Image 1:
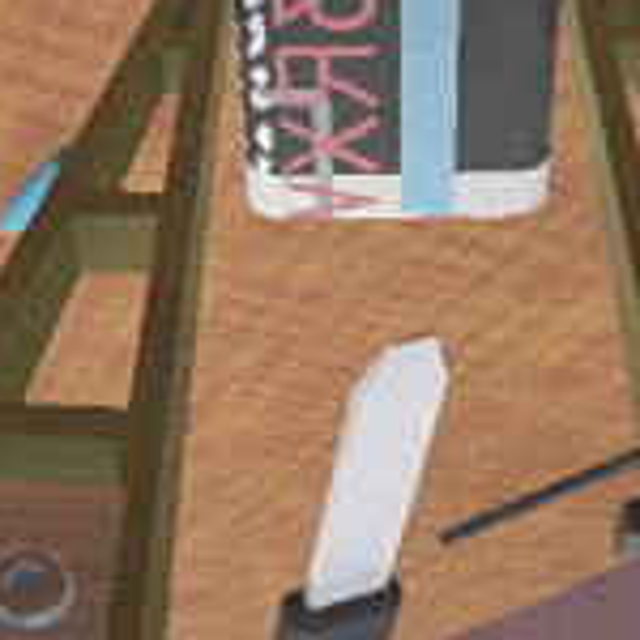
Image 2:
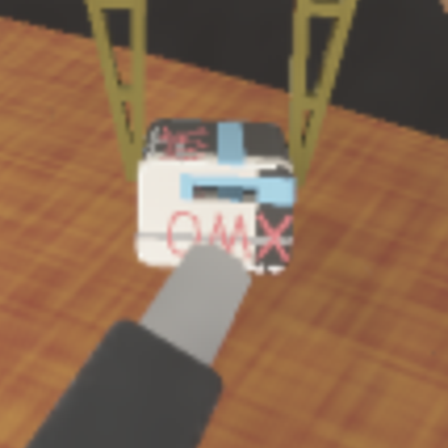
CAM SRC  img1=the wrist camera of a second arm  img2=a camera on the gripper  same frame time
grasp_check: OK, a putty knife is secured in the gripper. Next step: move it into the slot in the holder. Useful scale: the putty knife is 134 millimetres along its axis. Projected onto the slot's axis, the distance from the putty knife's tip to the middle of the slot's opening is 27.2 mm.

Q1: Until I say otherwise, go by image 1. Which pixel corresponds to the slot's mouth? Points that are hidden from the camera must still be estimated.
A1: (415, 184)

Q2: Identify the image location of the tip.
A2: (412, 339)

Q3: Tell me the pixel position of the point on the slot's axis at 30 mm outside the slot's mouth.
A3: (413, 376)

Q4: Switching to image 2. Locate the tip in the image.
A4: (225, 253)

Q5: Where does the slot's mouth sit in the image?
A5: (225, 193)

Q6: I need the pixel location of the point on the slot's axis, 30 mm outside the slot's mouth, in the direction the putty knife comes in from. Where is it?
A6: (227, 239)

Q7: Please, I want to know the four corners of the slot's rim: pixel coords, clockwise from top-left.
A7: (192, 184), (258, 187), (258, 202), (192, 199)

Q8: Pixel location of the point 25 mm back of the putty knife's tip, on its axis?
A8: (201, 297)

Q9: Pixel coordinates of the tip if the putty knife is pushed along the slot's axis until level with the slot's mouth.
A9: (224, 211)

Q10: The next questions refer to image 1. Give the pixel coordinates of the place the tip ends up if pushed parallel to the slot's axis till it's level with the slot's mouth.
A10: (413, 164)

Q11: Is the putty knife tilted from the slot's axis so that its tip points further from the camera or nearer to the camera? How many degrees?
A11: 1 deg further

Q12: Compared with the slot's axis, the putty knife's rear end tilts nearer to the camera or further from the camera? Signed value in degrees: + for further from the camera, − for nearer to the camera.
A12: -1

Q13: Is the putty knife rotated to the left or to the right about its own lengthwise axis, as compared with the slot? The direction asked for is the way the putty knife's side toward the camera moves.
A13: right

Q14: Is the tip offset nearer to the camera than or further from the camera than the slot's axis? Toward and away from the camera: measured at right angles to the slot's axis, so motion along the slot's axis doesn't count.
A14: further

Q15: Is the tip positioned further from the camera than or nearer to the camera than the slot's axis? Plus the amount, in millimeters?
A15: 4 mm further
